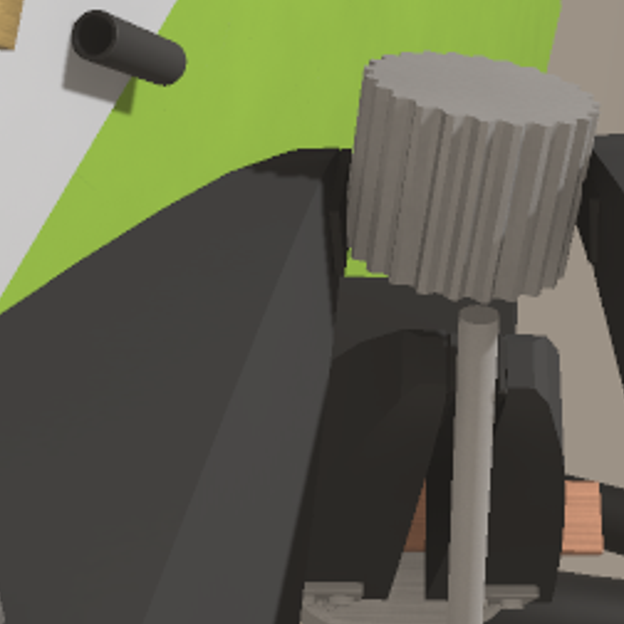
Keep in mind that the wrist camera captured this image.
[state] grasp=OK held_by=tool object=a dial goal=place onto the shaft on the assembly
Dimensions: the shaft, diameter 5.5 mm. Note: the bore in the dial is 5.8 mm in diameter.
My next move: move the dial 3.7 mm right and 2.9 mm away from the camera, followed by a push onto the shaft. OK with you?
No. Swing the dial's rear end 7 degrees left, pivoting on its leading end. Then make that move, and push it straight on.
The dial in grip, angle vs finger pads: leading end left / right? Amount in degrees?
Left, 12 degrees
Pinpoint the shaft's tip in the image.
(479,314)
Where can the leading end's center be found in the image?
(453,248)
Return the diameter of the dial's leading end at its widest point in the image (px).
208 px
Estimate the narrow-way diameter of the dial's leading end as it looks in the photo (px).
86 px
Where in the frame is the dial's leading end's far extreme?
(456,208)
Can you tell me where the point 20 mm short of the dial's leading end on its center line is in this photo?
(479,102)
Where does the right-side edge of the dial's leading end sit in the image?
(556,264)
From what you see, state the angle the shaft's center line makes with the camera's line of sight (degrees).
61 degrees
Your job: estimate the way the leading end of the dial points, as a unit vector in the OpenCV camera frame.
[-0.16, 0.92, 0.35]
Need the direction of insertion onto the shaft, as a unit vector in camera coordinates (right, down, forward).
[-0.03, 0.93, 0.36]
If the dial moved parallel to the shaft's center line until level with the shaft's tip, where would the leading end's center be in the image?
(451,323)
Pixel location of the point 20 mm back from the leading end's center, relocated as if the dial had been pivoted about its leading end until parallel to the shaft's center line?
(459,100)
